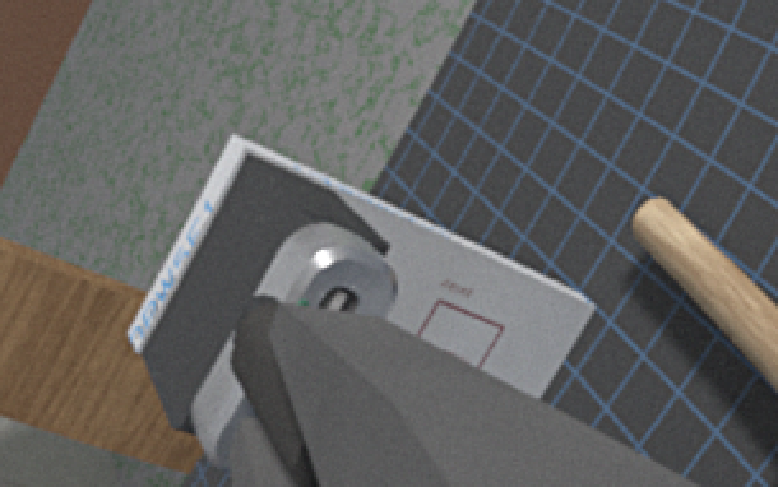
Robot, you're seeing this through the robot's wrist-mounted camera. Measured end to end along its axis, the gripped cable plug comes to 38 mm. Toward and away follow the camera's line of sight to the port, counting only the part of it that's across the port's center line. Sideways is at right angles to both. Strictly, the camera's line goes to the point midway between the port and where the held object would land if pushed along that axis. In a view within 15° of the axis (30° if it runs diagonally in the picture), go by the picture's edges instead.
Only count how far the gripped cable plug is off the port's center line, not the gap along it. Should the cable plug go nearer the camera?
No
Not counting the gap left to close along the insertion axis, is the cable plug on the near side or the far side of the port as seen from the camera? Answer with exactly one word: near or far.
near
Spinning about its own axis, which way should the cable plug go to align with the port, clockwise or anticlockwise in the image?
It should go clockwise.
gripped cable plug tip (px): [256, 324]
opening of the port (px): [332, 316]
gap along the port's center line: 5.7 mm
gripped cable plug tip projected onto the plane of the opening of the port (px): [246, 308]
